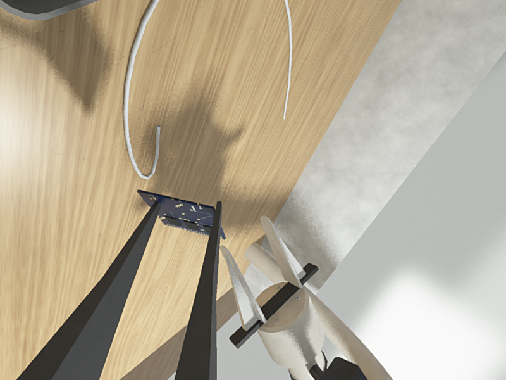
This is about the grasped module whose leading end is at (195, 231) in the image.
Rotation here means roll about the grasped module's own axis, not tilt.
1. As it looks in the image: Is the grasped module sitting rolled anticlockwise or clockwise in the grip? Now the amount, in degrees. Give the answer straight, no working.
Clockwise, 15.1°
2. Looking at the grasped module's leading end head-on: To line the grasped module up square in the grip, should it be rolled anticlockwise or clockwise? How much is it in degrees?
Clockwise, 15.1°
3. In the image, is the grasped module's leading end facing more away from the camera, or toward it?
Away
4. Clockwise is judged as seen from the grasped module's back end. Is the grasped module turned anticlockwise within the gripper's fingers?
No
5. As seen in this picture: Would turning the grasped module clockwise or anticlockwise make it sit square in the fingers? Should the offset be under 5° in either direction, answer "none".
Anticlockwise
